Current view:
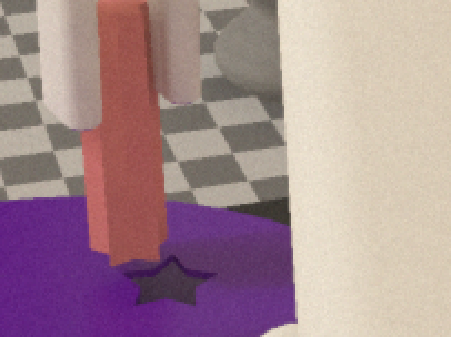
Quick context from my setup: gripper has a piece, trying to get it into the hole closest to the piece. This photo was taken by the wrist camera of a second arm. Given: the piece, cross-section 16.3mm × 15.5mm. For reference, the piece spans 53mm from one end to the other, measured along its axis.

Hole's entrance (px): (168, 282)
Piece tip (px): (131, 249)
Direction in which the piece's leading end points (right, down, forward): [0.03, 0.94, 0.34]
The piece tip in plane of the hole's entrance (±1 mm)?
No
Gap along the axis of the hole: 0.0052 m
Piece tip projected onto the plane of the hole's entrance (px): (132, 270)
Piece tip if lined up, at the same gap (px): (167, 260)
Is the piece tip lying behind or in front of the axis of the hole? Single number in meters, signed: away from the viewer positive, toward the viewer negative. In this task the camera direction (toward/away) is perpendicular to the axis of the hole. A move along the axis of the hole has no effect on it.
0.0051
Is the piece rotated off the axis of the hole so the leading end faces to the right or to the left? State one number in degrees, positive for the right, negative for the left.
1.5
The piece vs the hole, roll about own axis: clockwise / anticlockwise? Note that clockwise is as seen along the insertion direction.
Anticlockwise
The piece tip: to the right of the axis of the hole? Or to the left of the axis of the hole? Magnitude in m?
Left, 0.0075 m
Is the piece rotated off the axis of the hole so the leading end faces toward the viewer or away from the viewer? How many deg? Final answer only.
Toward, 6.0 deg
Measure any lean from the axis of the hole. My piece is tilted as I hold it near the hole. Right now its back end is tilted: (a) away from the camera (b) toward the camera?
a
